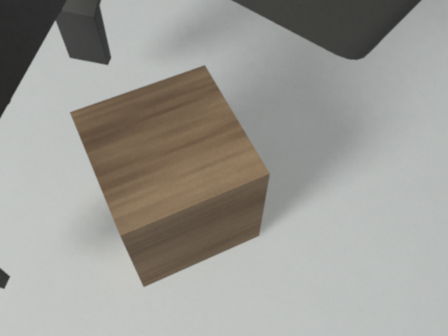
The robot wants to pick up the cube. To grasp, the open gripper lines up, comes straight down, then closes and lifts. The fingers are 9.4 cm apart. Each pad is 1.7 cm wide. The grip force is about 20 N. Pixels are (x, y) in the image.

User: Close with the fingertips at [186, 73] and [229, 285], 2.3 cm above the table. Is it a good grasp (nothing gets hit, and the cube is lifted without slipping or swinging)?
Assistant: Yes
